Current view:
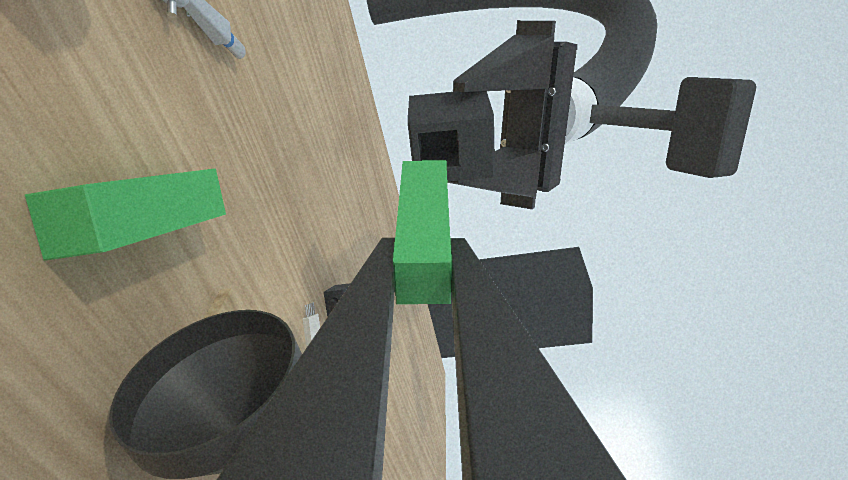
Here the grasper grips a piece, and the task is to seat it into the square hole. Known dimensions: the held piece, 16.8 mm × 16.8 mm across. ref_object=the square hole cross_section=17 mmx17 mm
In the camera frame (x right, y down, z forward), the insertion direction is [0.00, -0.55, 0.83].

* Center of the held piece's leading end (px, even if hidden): (424, 179)
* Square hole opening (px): (438, 150)
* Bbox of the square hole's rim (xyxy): [417, 130, 459, 169]
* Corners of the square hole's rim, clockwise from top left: (417, 133), (457, 130), (459, 166), (421, 169)
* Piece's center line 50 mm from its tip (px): (423, 255)
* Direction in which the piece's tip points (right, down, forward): [0.01, -0.57, 0.82]
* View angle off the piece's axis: 29 deg
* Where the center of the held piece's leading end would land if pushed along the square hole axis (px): (424, 150)
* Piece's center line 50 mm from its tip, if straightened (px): (425, 251)
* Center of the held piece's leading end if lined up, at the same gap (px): (440, 179)
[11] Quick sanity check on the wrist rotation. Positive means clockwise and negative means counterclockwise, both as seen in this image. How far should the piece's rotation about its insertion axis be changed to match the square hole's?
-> -4°
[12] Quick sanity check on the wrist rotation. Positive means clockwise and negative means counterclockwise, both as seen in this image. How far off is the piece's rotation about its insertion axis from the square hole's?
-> 4°
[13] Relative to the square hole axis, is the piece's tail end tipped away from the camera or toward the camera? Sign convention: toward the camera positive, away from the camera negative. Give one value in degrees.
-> -1
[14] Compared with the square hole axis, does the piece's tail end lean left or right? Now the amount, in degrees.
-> Left, 1 deg
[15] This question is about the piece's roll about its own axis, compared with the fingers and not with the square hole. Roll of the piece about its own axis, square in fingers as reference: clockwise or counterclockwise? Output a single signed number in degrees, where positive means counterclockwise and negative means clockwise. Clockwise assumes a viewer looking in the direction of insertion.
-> 1
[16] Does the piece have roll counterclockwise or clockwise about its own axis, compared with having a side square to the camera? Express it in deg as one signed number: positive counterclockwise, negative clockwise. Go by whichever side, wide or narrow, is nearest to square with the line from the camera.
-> 2
